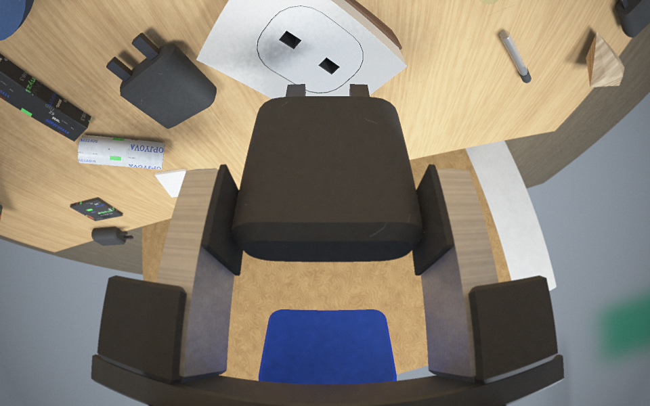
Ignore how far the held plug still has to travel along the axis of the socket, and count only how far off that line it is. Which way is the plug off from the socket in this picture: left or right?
right
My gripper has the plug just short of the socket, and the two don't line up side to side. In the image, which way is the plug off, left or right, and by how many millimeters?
Right, 7.6 mm
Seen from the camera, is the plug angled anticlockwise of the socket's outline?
Yes
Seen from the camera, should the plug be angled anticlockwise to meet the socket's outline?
No
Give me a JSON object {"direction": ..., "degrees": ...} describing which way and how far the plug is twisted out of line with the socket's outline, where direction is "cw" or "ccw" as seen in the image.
{"direction": "ccw", "degrees": 40}
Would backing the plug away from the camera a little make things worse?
No
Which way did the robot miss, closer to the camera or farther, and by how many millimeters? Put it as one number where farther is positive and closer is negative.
-1.4 mm
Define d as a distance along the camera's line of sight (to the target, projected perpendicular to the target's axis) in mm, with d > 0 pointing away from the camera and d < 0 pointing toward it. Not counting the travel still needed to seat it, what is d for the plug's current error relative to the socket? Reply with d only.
-1.4
